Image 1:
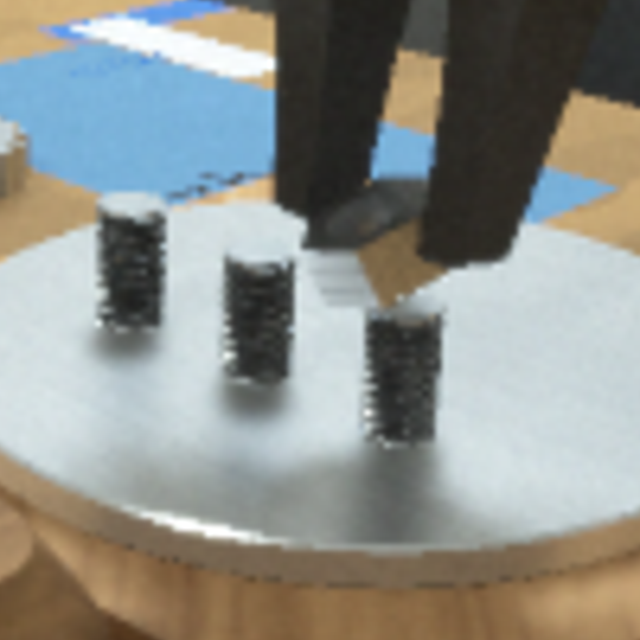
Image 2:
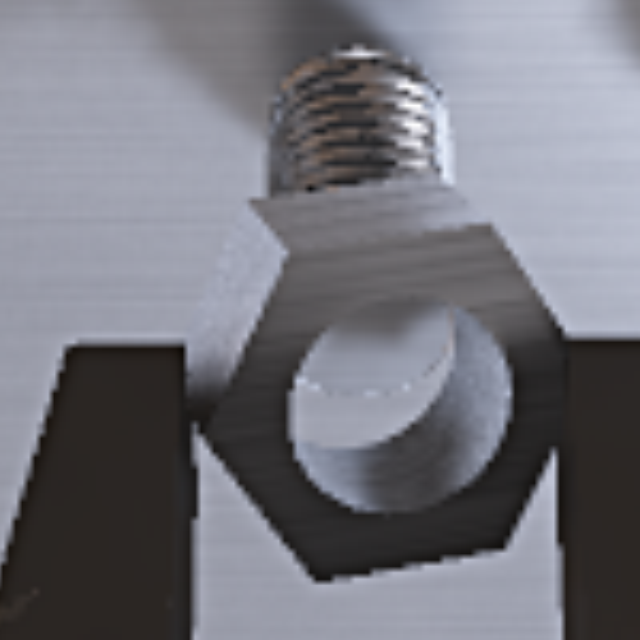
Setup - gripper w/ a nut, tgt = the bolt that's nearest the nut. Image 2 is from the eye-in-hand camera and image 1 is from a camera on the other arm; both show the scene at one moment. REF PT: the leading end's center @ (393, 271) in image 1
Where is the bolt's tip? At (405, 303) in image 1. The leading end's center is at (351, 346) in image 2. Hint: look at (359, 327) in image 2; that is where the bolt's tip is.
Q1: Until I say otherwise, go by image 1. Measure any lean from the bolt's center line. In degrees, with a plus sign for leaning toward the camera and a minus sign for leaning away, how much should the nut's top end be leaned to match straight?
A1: -7°

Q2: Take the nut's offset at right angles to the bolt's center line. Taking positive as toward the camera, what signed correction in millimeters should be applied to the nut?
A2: -2.7 mm

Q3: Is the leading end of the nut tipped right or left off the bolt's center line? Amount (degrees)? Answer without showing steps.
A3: right, 25°
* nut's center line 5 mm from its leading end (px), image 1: (377, 237)
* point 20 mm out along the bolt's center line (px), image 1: (415, 148)
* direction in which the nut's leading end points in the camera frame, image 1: [0.39, 0.88, 0.26]
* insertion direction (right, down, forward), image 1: [-0.04, 0.98, 0.20]
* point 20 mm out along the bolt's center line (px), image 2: (361, 616)
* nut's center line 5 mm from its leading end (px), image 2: (380, 381)
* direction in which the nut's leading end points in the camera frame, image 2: [-0.27, -0.41, 0.87]
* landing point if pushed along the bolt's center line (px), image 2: (351, 278)
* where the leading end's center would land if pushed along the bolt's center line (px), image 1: (391, 311)
